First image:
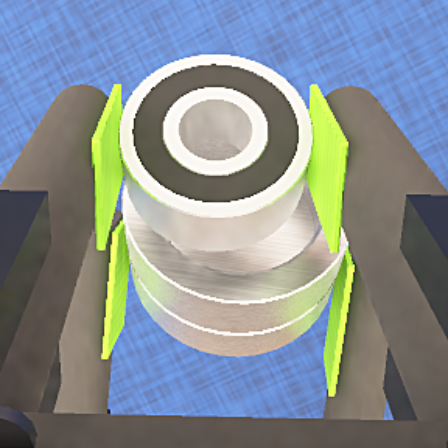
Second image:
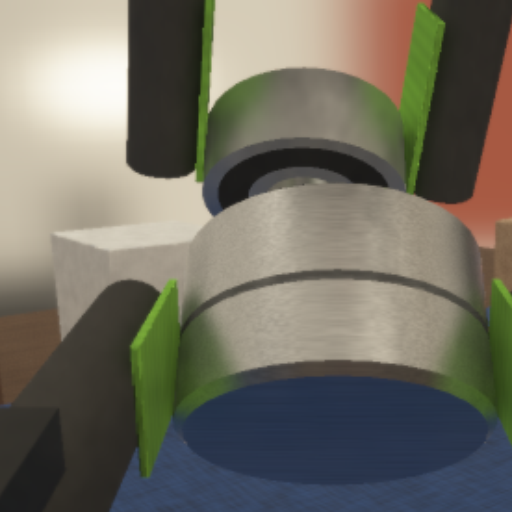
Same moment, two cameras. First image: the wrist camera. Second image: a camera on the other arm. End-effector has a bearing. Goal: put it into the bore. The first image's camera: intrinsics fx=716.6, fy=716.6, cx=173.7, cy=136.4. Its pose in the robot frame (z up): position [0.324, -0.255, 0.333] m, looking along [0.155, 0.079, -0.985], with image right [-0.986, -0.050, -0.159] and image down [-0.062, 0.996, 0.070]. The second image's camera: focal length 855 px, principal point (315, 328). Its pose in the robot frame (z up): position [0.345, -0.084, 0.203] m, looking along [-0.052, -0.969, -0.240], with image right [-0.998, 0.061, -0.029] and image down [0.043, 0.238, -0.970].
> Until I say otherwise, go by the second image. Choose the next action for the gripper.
Swing the bearing's back end 4.1° farther from the camera, pivoting on its leading end. Move the bearing 0.51 cm right and 0.32 cm farther from the camera. Then push it straight in.
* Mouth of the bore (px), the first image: (237, 194)
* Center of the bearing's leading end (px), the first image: (213, 168)
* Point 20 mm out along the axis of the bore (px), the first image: (242, 139)
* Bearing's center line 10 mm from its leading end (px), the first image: (214, 141)
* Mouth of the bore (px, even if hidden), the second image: (333, 271)
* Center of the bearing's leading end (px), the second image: (304, 199)
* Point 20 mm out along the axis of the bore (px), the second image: (332, 179)
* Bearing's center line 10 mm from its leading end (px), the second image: (304, 152)
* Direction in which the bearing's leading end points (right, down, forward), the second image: [-0.01, 0.92, -0.40]
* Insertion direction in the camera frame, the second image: [0.00, 0.88, -0.47]
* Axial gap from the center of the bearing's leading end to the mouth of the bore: 1.32 cm
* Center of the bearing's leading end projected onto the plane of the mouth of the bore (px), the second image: (303, 261)
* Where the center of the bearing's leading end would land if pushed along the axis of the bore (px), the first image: (212, 203)
